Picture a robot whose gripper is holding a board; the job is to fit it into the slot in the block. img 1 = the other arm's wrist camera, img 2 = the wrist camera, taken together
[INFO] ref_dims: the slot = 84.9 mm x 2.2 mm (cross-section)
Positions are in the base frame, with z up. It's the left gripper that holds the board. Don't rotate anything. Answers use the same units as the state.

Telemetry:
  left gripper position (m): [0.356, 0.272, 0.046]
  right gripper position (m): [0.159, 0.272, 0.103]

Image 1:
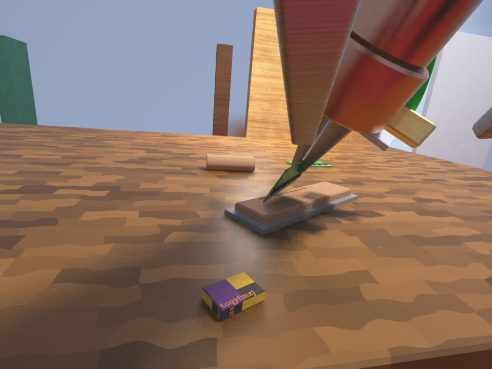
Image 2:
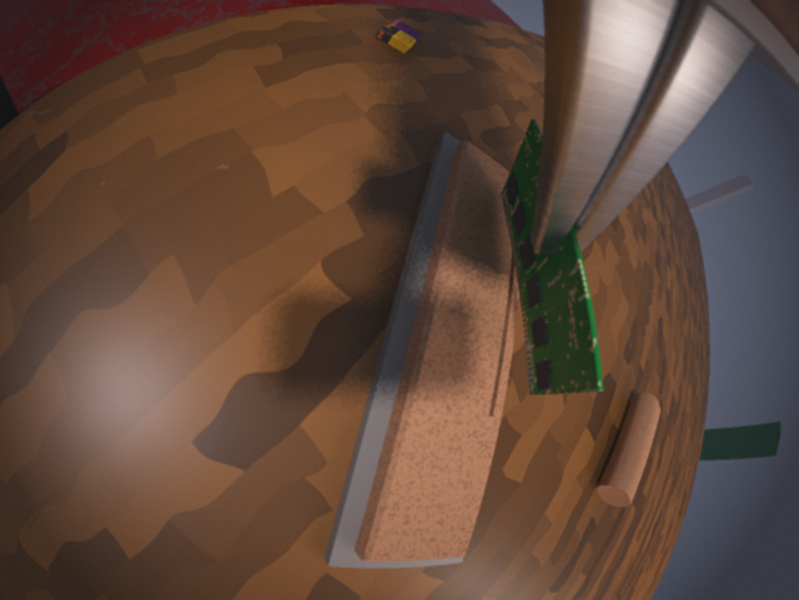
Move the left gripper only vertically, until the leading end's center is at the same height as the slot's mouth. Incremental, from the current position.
[0.000, 0.000, -0.004]
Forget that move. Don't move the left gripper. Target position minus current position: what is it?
[0.000, 0.000, 0.000]
